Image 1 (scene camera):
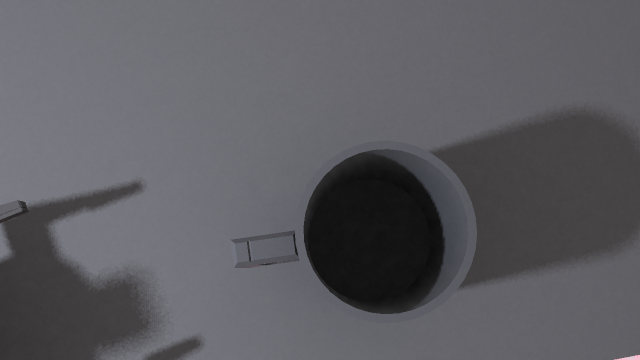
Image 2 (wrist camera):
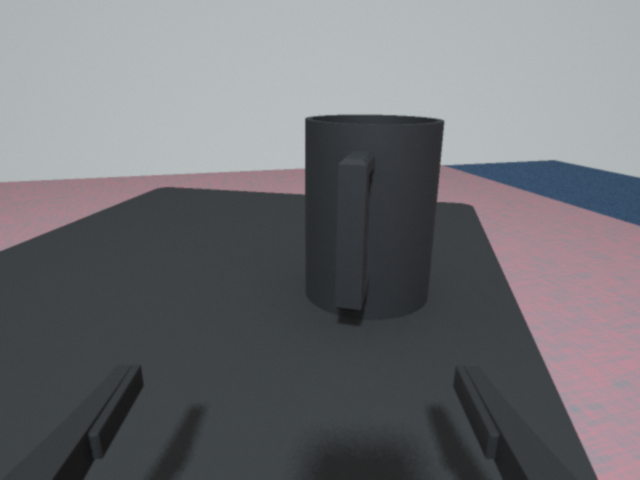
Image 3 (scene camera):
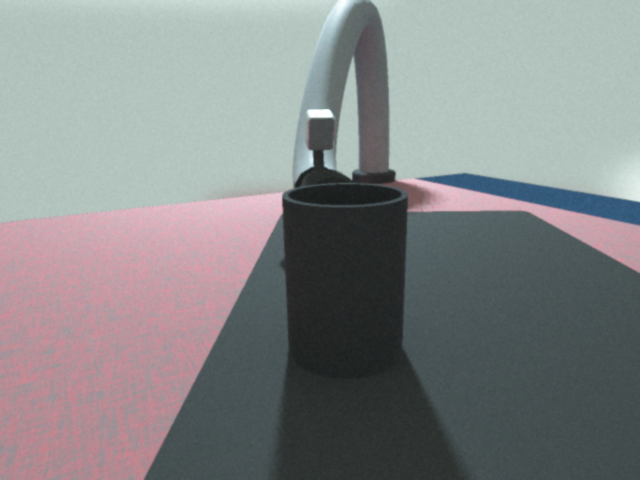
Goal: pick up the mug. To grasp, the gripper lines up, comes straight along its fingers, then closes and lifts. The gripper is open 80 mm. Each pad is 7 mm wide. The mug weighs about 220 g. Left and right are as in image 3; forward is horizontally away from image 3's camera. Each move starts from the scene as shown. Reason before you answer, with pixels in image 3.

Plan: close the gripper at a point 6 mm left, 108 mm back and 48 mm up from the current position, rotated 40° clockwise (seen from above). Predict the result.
Open fingertips: (295, 184) and (399, 193)
Their height above the table: 95 mm
Way in: clear.
Between the pads: nothing. They close 3 mm to the side of it.
Answer: The fingers miss it, and close on air.

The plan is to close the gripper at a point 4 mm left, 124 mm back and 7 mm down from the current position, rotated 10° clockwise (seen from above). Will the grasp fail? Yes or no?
Open fingertips: (290, 272) and (406, 270)
Their height above the table: 40 mm
Way in: clear.
The fingers overlap it by 34 mm from their tips.
Width at the pads: 11 mm
Once gripped, the pads press on it head-on.
Weight: about 220 g
Center of mass: (345, 279)
The pads can hold that.
Answer: No

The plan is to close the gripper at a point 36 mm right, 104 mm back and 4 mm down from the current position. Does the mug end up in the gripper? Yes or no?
Open fingertips: (348, 261) and (453, 253)
Their height above the table: 43 mm
Way in: a finger hits the mug at (338, 256).
Answer: No

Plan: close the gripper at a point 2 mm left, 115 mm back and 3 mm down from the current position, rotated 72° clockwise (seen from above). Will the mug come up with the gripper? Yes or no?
Open fingertips: (324, 246) and (384, 279)
Their height above the table: 44 mm
Way in: a finger hits the mug at (398, 272).
Answer: No
